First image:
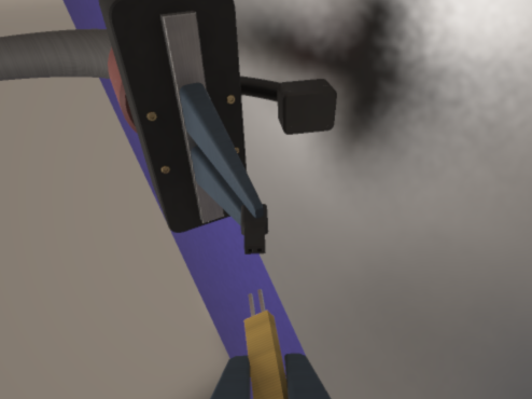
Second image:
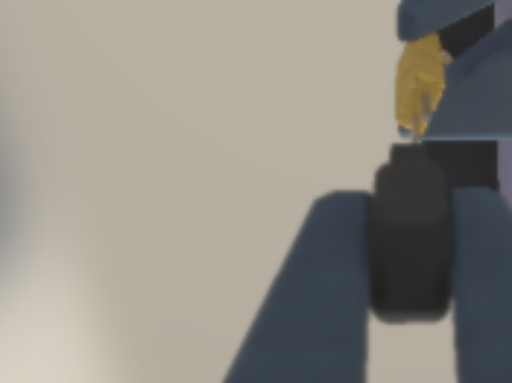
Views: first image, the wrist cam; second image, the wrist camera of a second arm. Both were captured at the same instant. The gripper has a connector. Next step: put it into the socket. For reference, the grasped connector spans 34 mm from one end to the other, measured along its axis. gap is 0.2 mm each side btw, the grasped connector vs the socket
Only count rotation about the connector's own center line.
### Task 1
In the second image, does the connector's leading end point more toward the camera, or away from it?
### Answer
Toward

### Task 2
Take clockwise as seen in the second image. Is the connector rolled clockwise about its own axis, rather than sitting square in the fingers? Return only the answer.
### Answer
Yes

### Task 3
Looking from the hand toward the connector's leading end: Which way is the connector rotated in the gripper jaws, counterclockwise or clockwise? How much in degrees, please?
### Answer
26° counterclockwise
